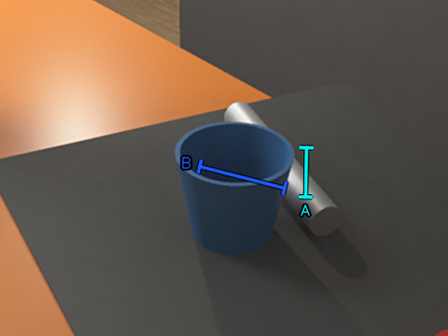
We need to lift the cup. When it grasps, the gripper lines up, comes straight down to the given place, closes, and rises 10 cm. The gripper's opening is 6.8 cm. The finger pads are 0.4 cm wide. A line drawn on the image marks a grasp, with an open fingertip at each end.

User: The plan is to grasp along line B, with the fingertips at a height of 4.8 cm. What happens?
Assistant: A finger hits the cup on the way in.
